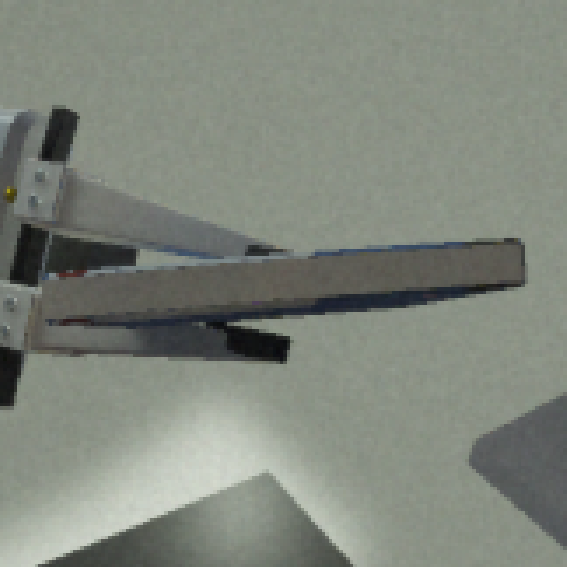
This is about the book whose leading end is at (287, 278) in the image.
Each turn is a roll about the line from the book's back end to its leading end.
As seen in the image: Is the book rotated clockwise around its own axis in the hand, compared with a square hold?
no
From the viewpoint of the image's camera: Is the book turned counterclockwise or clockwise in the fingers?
counterclockwise
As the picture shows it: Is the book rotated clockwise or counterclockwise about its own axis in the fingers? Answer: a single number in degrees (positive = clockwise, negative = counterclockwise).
-16.9
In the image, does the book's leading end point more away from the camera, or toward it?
toward
